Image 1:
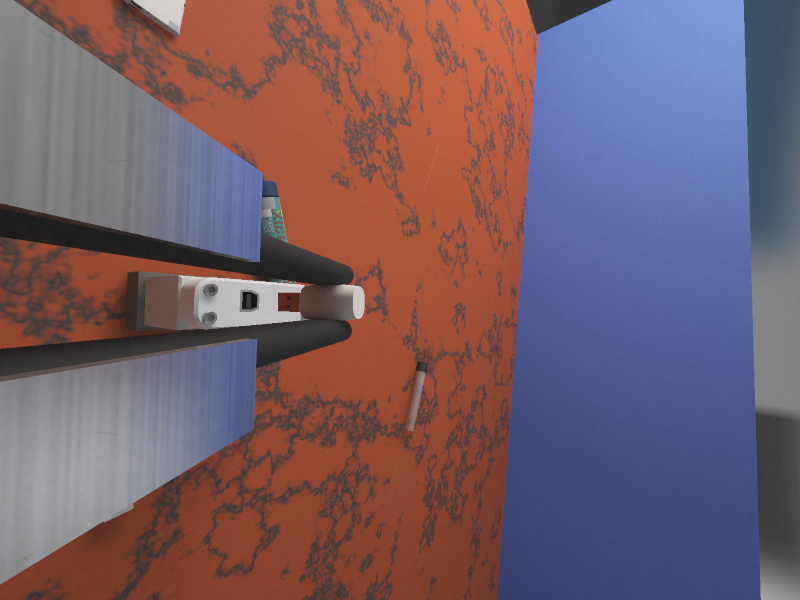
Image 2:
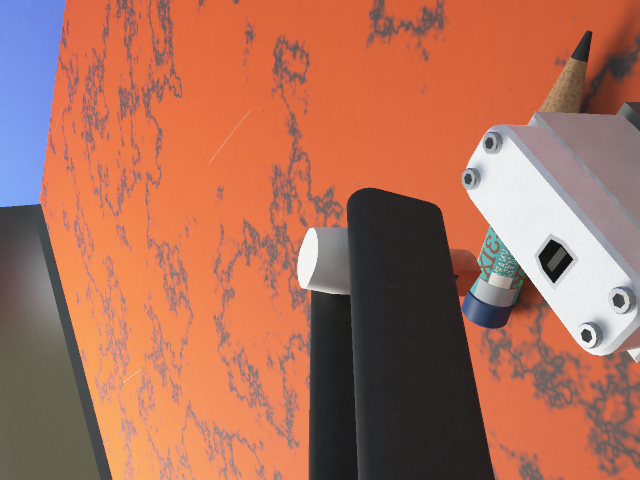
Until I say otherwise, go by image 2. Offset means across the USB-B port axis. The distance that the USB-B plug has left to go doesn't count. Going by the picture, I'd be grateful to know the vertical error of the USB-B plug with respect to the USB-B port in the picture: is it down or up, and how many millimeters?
Down, 1 mm

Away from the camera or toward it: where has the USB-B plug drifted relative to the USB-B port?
Toward it

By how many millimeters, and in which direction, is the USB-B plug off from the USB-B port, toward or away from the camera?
1 mm toward the camera

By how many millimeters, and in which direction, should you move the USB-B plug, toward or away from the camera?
1 mm away from the camera

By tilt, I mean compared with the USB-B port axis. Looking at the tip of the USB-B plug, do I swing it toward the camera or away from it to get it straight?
Away

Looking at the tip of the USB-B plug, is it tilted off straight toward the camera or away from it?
Toward

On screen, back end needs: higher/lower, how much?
Lower, 9°
